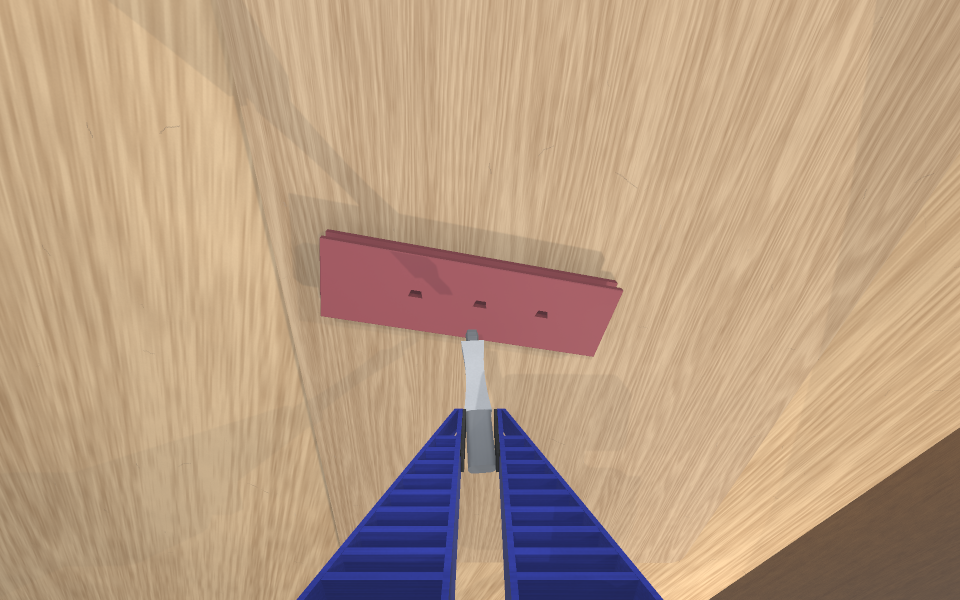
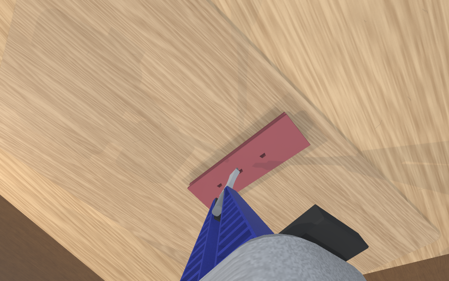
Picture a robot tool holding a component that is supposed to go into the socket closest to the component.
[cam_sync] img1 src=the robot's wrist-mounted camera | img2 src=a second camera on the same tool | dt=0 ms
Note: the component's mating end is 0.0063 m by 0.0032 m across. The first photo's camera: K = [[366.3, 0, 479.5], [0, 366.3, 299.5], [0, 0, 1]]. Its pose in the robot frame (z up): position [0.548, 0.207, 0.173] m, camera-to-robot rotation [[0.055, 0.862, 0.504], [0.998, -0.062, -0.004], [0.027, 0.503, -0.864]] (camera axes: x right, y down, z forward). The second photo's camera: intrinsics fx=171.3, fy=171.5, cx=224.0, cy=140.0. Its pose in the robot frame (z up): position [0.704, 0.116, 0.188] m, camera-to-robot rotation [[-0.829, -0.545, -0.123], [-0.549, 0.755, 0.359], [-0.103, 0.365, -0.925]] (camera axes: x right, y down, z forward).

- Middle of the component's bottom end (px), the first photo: (471, 331)
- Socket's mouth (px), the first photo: (480, 304)
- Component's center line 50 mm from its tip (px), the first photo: (478, 422)
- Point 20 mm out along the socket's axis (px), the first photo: (481, 326)
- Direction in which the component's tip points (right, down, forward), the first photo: [-0.07, -0.65, 0.76]
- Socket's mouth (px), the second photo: (240, 171)
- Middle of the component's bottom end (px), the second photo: (236, 169)
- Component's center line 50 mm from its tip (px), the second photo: (224, 196)
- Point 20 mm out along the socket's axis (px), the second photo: (240, 181)
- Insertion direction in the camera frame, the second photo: [0.10, -0.37, 0.93]
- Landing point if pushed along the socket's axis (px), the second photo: (236, 164)
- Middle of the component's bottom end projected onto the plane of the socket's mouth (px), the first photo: (471, 318)

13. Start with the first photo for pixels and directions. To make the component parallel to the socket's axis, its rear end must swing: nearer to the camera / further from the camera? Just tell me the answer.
Nearer

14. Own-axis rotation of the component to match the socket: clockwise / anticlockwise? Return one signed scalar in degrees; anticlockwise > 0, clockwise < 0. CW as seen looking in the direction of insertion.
-12

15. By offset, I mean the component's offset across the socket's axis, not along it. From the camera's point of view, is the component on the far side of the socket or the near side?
The far side

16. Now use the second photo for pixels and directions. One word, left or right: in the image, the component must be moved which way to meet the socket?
right

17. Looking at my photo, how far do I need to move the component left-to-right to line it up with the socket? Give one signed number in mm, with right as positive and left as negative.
+4 mm

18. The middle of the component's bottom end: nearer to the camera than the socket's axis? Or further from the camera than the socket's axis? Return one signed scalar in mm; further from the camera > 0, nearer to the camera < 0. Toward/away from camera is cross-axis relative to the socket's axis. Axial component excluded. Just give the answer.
-9

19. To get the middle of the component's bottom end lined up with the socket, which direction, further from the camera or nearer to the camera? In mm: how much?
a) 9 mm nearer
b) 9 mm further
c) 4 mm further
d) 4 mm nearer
b
